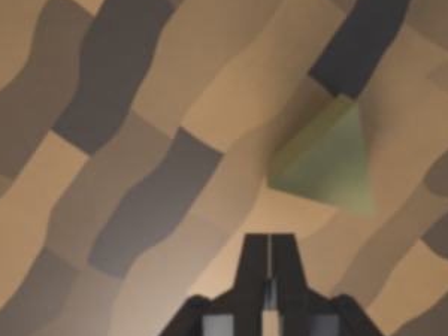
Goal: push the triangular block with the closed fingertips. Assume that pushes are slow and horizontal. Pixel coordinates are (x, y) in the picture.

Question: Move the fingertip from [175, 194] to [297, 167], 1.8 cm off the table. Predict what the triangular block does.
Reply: It slides along with almost no turn.
